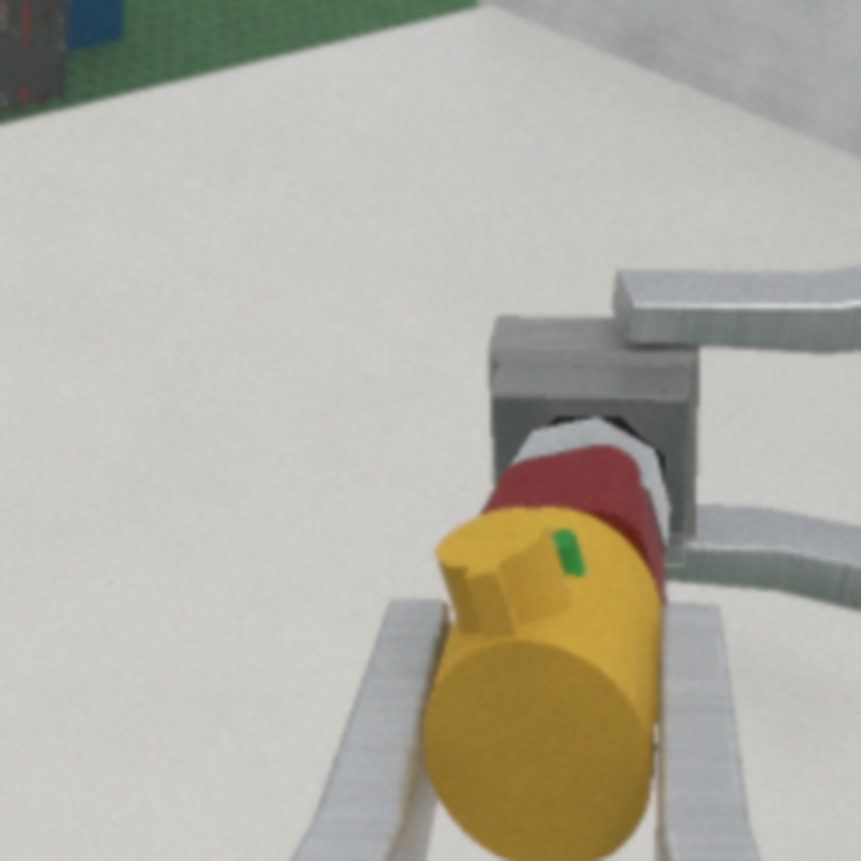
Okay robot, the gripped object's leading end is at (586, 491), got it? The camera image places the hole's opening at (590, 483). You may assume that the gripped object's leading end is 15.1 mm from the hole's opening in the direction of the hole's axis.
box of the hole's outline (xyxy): [515, 416, 665, 548]
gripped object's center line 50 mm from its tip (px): (542, 738)
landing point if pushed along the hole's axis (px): (592, 434)
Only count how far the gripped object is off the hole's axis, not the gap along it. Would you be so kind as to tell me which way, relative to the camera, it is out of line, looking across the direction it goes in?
Toward the camera
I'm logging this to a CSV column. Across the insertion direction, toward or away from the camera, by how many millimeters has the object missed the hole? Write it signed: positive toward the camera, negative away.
7.0
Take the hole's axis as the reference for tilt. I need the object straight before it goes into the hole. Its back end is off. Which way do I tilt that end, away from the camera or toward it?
Away from the camera.
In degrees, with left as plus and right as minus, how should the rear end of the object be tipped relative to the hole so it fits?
-2°
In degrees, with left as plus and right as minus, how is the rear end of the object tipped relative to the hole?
+2°
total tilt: 2°
